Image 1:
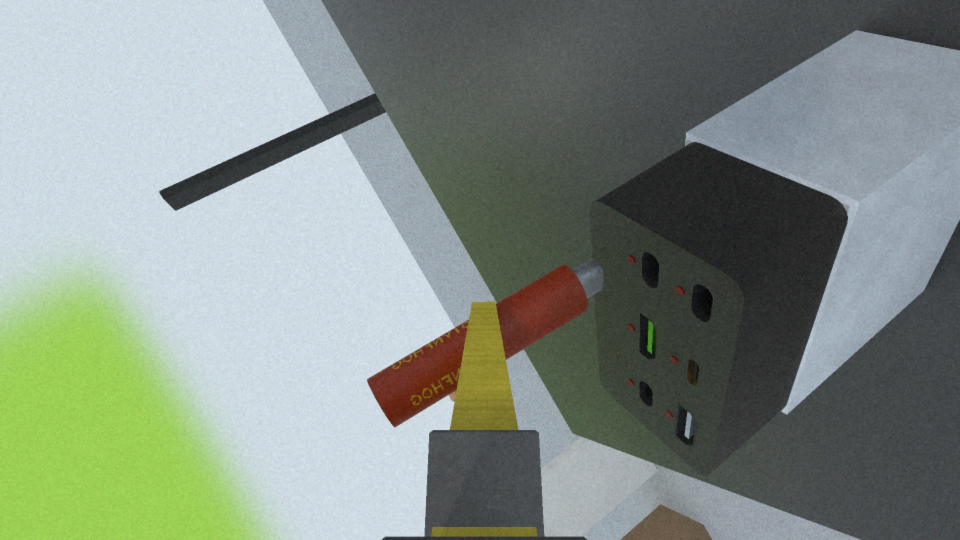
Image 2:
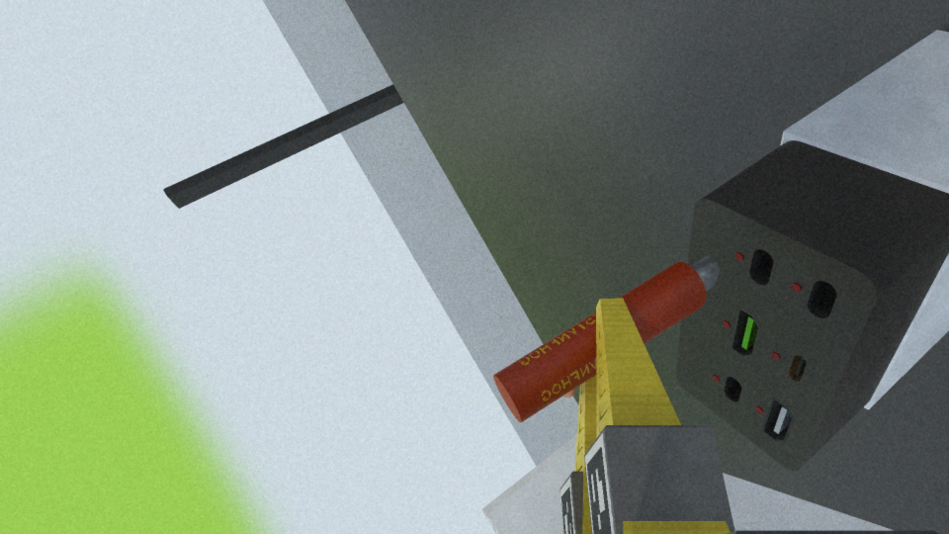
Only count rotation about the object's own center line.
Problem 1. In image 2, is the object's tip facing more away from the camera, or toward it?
away
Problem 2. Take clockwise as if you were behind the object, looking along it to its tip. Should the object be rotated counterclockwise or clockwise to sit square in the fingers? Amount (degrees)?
9 degrees clockwise
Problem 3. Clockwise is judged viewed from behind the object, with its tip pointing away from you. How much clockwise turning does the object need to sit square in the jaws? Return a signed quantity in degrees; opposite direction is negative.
9
